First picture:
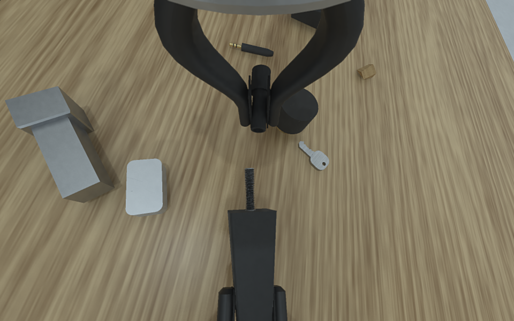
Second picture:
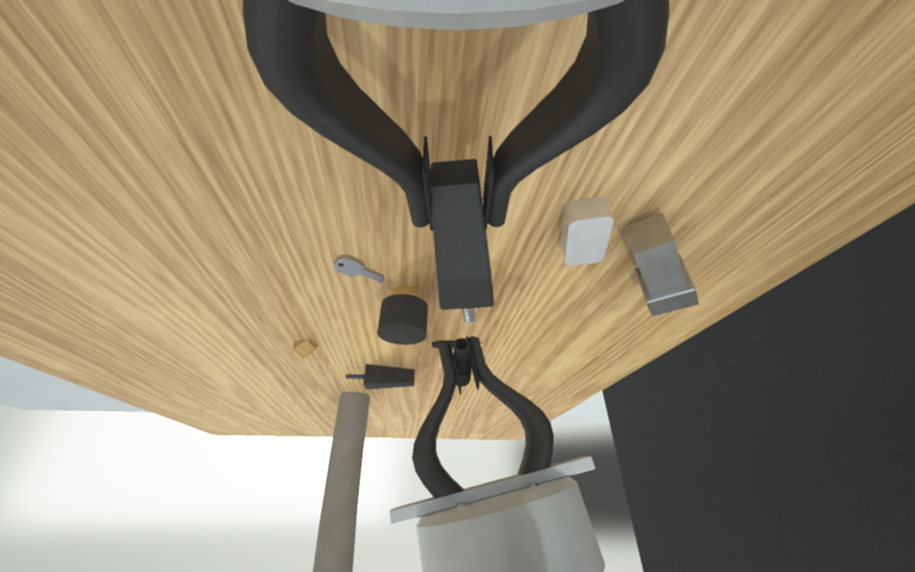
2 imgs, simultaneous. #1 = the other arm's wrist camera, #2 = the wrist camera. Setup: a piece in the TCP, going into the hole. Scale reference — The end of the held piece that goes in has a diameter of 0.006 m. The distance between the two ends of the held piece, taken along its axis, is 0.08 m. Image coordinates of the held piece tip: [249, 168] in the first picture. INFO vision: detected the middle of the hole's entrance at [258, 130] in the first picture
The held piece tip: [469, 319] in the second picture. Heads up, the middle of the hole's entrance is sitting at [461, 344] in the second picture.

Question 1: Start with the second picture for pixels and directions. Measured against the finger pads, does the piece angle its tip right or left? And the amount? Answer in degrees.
right, 5°
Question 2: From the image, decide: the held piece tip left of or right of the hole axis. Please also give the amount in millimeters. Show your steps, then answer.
Tip at [469, 319], hole at [461, 344]
Gap along the axis ≈ 23.7 mm
Pushed straight in, it lands at [468, 344]
Its miss has a component of 7.4 px right
Scale that way ≈ 1.79 px/mm
Offset = 7.4 / 1.79 = 4.1 mm
=> right, 4.1 mm
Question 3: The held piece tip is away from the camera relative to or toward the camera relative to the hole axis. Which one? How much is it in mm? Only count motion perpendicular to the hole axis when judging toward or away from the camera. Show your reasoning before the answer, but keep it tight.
The second picture: tip at [469, 319], hole at [461, 344]
The first picture: tip at [249, 168], hole at [258, 130]
Let g be the gap along the axis, d the offset away from the second picture's camera, and s the offset to the right in the second picture
s ≈ 4.1 mm
In the second picture it looks 12.6 mm out along the axis: 0.54 g + 0.84 d - 0.02 s = 12.6
In the first picture it looks 21.7 mm out along the axis: 0.93 g + 0.35 d - 0.08 s = 21.7
Solving: g = 23.8 mm, d = -0.2 mm
=> toward, 0.2 mm
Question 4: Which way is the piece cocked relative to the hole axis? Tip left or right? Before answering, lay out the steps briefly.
Tip at [469, 319]
50 mm back along its center line: [461, 242]
If it were straight, that would be at [472, 243]
The difference has a component of 10.6 px left
At about 2.53 px/mm, that's 10.6 / 2.53 = 4.2 mm
Its back end leans asin(4.2 / 50) = 5° that way, so its tip points right
=> right
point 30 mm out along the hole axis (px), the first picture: [255, 180]
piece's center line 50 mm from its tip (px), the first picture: [251, 261]
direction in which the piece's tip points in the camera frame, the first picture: [-0.03, -0.99, 0.16]
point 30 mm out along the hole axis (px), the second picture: [461, 311]
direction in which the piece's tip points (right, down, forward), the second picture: [0.08, 0.66, 0.75]
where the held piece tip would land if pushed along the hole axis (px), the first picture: [251, 129]
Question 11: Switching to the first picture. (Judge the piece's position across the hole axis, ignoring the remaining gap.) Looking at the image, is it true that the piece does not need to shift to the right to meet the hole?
No
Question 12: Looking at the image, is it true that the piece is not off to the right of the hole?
Yes
